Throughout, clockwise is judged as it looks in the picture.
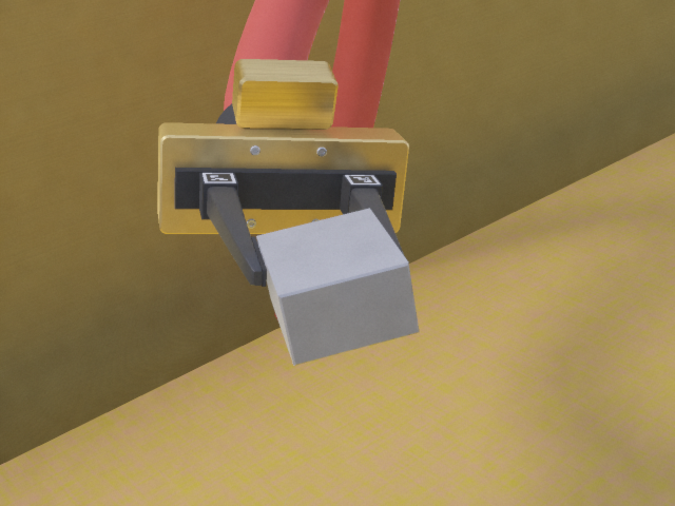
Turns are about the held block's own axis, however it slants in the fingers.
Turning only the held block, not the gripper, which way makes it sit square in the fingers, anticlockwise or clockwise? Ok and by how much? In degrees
Clockwise, 15 degrees
